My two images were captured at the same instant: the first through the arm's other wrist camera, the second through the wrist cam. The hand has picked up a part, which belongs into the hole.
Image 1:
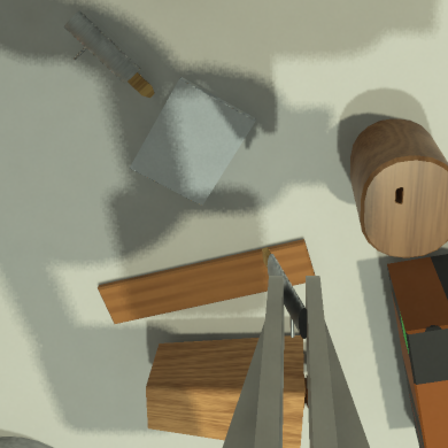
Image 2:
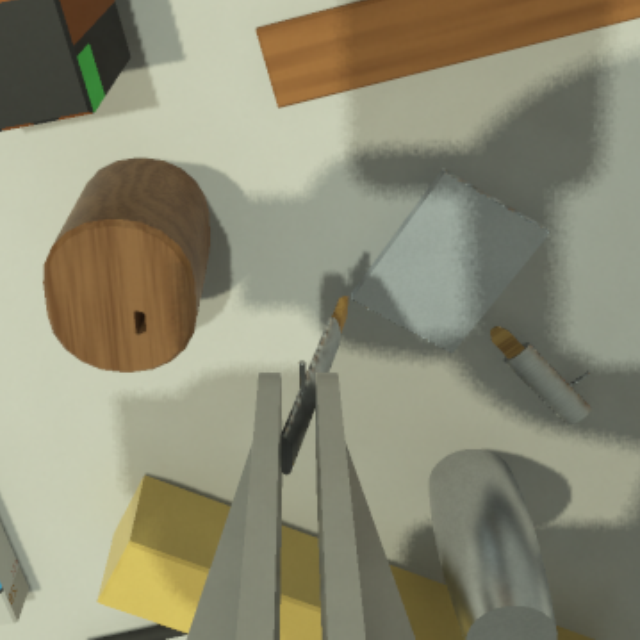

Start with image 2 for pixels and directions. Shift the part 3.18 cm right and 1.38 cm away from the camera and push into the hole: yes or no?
No. That move goes the wrong way. Swing the part's tail end 17 degrees right and 10 degrees toward the camera, pivoting on its tip. Move the part 3.18 cm left and 1.38 cm away from the camera. Then slide it straight in.
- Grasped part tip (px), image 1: (263, 251)
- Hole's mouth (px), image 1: (399, 195)
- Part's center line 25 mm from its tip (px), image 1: (297, 311)
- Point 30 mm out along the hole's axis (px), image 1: (429, 274)
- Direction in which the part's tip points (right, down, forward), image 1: [-0.30, -0.20, 0.93]
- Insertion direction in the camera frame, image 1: [0.01, -0.34, 0.94]
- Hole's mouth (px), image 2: (140, 323)
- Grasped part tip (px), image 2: (346, 300)
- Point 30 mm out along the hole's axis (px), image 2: (99, 459)
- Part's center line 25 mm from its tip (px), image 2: (295, 430)
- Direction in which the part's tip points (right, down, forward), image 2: [0.32, -0.44, 0.84]
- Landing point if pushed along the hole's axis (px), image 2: (343, 270)
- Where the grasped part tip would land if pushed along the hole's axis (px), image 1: (265, 230)
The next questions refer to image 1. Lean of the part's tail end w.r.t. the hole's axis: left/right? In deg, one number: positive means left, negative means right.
-19
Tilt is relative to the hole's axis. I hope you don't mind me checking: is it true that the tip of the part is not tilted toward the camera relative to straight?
Yes
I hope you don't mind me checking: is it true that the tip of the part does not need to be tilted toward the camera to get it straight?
No
